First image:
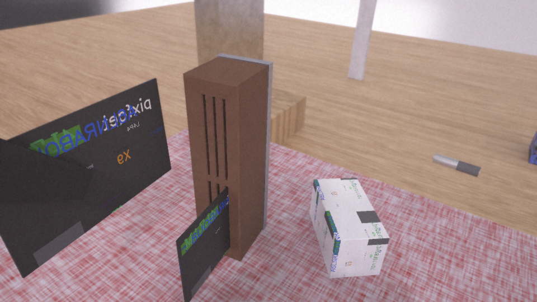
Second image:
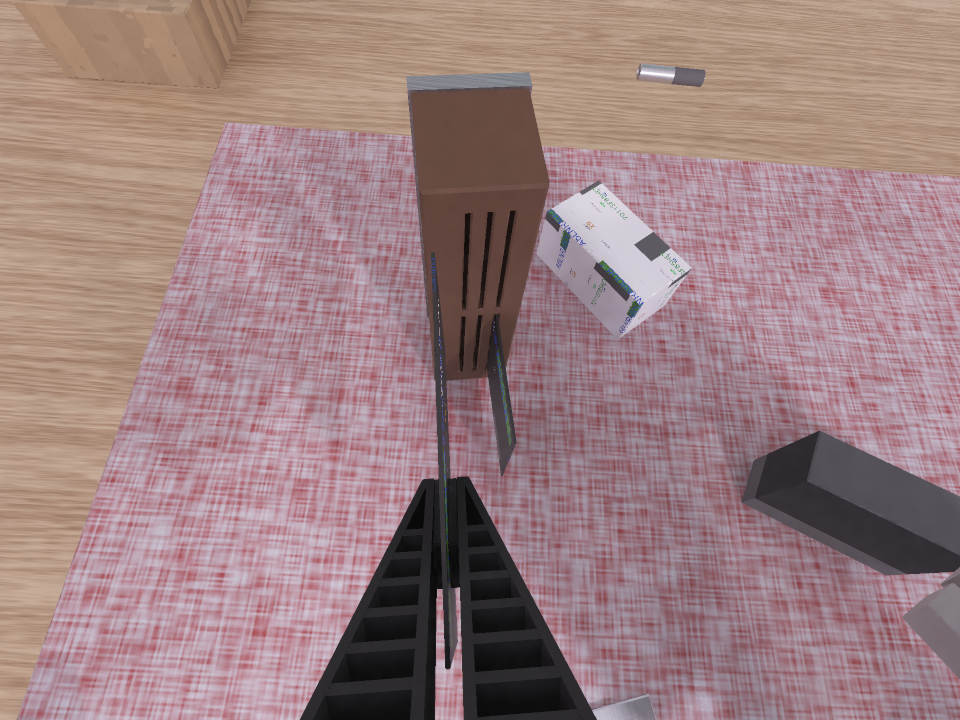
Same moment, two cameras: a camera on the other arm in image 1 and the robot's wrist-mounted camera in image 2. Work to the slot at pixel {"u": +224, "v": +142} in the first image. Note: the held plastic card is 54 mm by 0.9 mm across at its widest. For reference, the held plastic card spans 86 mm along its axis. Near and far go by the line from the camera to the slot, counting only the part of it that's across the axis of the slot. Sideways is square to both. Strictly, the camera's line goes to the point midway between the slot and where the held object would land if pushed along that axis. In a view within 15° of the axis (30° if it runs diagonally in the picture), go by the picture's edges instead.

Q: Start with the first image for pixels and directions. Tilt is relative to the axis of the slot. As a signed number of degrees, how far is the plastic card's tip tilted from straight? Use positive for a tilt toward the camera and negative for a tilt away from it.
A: +2°
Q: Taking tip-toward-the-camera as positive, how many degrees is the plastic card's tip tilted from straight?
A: 2 degrees
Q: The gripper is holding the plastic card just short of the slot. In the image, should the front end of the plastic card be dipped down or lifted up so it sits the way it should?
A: up
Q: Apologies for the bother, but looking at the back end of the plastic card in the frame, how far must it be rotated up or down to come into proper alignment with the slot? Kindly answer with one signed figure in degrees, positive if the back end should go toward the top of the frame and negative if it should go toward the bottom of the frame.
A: -2°
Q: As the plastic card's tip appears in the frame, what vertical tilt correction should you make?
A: Tip tilted up
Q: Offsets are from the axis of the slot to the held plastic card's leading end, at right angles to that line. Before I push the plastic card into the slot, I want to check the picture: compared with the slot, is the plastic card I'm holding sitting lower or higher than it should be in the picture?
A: higher
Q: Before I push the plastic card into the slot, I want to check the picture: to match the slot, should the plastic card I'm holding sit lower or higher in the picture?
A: lower
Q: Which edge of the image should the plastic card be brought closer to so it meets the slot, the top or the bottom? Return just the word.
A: bottom
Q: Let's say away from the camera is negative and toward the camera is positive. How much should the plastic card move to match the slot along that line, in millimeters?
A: +6.7 mm
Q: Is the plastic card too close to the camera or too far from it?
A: Too far
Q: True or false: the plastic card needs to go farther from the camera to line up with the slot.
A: False
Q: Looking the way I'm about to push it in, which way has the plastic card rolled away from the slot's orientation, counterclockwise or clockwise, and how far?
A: Counterclockwise, 2°.
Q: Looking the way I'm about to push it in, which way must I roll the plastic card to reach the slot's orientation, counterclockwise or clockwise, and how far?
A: Clockwise, 2°.
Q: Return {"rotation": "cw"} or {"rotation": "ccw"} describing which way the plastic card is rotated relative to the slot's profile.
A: {"rotation": "ccw"}
